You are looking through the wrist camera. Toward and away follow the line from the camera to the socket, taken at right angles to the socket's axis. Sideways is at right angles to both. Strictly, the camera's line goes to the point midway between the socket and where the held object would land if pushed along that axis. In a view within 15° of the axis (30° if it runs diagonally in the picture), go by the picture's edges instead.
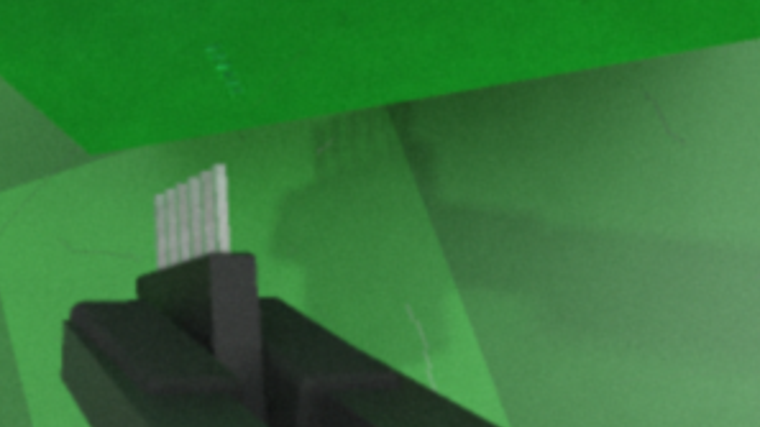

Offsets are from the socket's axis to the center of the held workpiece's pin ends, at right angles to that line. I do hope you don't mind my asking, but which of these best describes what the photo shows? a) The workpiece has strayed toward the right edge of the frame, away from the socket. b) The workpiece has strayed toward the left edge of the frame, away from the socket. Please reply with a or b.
b

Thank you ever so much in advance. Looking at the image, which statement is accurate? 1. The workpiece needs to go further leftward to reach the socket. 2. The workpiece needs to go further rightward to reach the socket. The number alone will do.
2

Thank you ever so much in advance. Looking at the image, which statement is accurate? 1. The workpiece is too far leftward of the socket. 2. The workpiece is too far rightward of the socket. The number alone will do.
1

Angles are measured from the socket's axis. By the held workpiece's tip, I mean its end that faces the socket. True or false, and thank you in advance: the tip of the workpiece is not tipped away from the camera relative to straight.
True

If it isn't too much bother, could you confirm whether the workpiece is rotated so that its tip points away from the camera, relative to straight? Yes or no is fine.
No

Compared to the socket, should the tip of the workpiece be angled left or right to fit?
Left.

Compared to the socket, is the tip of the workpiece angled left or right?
Right.

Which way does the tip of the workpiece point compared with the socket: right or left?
Right
